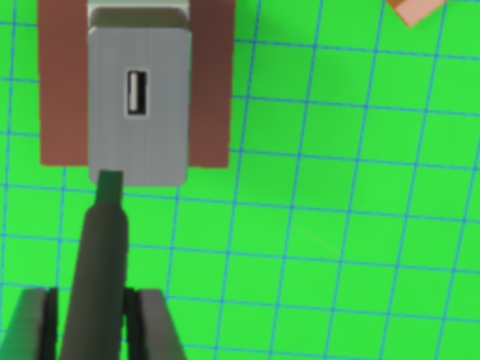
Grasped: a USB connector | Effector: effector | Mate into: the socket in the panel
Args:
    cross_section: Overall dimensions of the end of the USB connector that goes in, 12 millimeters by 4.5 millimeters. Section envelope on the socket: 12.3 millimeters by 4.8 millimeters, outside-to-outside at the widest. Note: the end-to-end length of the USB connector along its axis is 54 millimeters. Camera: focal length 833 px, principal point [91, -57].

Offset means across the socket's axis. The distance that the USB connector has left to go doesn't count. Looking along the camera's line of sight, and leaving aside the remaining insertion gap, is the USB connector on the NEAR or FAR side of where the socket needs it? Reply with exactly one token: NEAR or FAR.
NEAR

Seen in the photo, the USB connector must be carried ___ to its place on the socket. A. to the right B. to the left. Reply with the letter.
A

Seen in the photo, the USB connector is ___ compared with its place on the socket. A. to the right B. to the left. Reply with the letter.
B

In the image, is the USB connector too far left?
Yes

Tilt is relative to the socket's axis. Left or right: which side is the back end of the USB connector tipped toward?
Left

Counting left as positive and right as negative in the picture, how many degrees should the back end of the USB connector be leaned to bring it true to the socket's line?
-4°
